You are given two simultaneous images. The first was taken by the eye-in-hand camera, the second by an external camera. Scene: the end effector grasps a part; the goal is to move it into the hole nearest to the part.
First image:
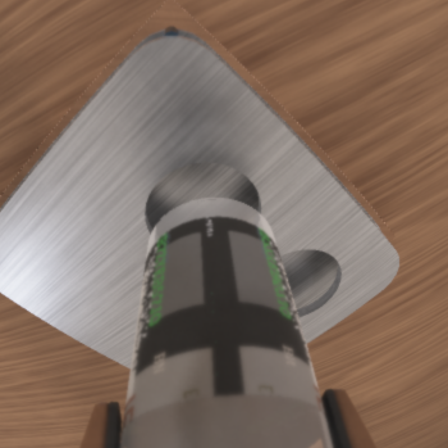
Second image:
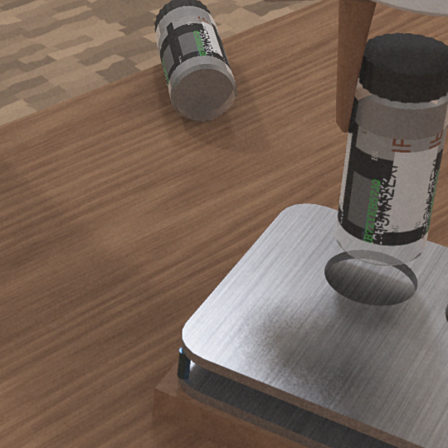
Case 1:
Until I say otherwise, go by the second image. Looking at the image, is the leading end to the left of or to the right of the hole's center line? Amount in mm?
Right, 0.7 mm

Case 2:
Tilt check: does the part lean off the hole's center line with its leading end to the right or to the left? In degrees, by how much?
Right, 2 degrees

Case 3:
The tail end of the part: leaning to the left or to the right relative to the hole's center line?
Left
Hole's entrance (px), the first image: (203, 215)
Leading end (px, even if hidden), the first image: (211, 248)
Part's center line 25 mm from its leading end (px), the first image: (216, 308)
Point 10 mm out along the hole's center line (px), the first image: (205, 232)
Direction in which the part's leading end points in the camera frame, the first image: [0.05, -0.38, 0.93]
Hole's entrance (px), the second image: (370, 277)
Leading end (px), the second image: (379, 242)
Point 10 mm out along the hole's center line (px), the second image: (374, 258)
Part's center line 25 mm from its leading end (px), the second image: (387, 192)
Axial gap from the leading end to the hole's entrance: 18.1 mm
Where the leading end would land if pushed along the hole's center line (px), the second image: (372, 276)
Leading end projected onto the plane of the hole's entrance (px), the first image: (206, 214)

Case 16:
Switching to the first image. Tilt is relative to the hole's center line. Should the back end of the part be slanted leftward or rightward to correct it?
It should be slanted rightward.
